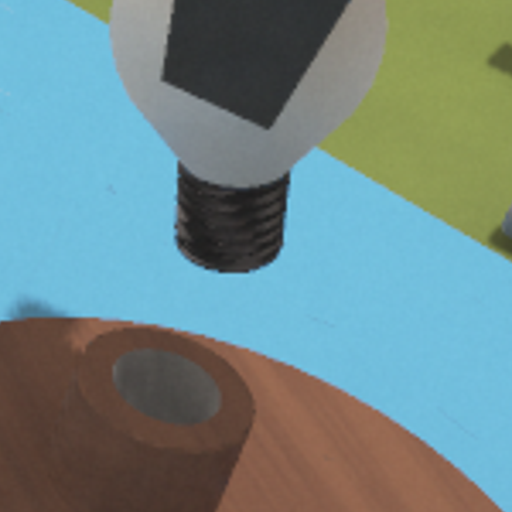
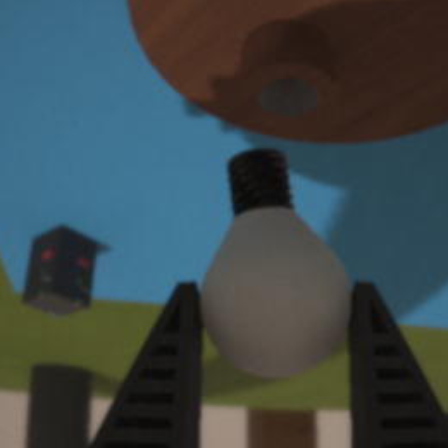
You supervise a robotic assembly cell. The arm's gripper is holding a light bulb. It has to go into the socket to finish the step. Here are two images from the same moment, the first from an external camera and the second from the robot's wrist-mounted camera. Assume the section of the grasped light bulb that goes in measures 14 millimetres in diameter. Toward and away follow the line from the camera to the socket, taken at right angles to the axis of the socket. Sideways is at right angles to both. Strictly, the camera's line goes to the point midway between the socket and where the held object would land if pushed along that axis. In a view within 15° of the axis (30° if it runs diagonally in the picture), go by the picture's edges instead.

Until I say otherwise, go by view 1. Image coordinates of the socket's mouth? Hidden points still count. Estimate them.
(166, 385)
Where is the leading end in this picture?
(228, 242)
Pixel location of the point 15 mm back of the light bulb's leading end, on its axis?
(236, 146)
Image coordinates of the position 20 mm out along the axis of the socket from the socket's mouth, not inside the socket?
(211, 267)
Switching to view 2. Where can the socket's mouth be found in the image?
(288, 98)
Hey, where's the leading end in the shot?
(256, 160)
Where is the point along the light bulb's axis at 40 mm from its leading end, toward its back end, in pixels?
(280, 338)
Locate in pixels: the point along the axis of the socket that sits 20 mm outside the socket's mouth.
(291, 163)
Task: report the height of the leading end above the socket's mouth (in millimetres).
19 mm
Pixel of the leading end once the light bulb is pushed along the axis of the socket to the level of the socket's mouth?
(256, 98)
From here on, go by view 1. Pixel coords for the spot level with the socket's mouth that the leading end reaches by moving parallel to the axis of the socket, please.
(185, 355)
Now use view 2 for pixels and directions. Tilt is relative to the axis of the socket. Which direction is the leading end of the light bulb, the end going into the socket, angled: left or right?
left
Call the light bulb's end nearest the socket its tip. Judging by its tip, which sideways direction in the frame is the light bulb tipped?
Left
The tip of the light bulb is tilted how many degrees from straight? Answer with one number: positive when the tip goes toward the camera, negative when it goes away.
+12°
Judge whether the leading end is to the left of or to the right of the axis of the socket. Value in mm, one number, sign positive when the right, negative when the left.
-8
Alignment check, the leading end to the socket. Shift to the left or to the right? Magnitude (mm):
Right, 8 mm
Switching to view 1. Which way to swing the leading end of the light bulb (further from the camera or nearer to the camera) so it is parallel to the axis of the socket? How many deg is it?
Nearer, 6°
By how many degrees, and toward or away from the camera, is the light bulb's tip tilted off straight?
6 degrees, away from the camera.
